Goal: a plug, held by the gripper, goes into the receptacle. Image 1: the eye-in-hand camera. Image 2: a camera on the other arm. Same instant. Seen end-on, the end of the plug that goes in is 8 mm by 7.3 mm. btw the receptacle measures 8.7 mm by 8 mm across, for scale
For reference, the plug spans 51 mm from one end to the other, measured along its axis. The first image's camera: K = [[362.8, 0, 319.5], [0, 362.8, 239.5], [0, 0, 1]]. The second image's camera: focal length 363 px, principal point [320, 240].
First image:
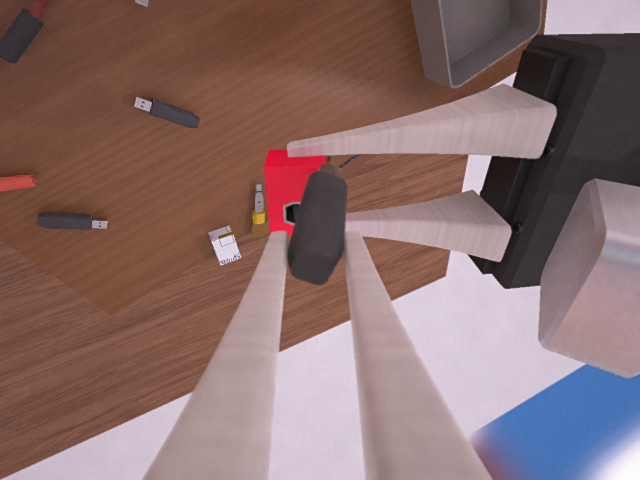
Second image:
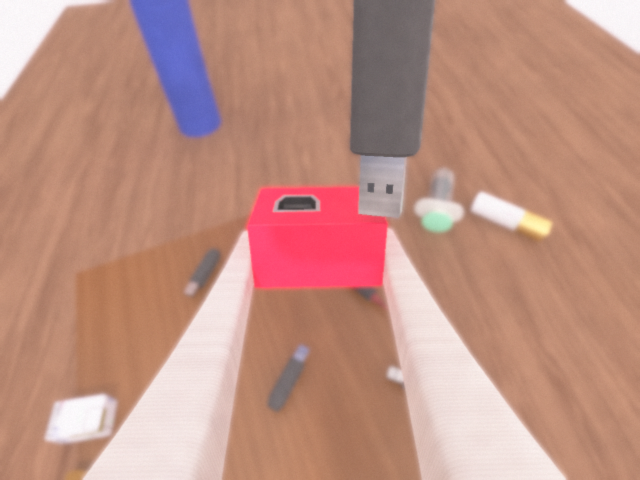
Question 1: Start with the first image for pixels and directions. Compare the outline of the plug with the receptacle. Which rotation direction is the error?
Clockwise
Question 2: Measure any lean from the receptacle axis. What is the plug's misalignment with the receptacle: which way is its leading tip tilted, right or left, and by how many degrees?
Right, 6 degrees
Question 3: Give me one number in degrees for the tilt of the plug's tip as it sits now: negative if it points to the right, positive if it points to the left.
-6°
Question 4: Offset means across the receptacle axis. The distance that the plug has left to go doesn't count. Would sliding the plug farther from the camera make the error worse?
No
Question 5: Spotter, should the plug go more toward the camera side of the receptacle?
No
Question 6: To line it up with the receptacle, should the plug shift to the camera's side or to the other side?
the other side
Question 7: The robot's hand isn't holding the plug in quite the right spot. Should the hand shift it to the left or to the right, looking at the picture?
It should shift it to the left.
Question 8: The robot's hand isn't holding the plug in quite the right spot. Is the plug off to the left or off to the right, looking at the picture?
It's off to the right.
